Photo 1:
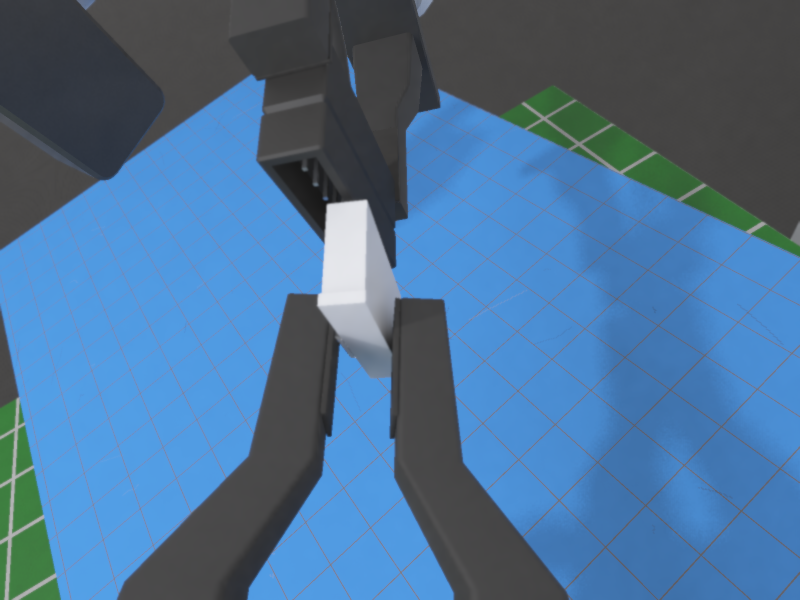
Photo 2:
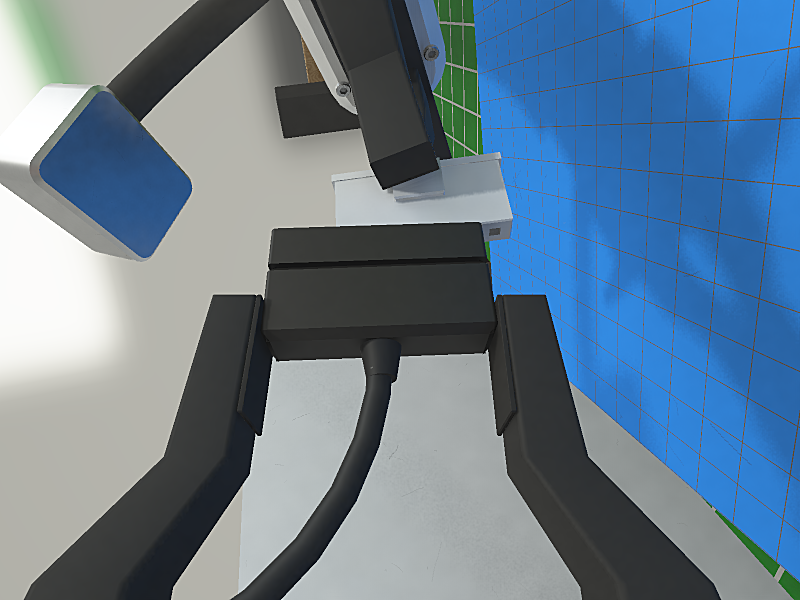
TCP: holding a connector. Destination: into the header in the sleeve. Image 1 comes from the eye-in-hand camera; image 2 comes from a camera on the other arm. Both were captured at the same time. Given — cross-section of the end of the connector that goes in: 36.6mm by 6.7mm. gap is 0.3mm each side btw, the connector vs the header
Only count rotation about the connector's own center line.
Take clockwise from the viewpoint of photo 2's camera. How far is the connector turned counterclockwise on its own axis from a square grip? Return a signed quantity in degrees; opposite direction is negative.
-12
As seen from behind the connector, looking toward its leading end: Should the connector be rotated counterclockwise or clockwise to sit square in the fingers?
clockwise
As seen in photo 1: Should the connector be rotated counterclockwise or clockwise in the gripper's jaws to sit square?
clockwise
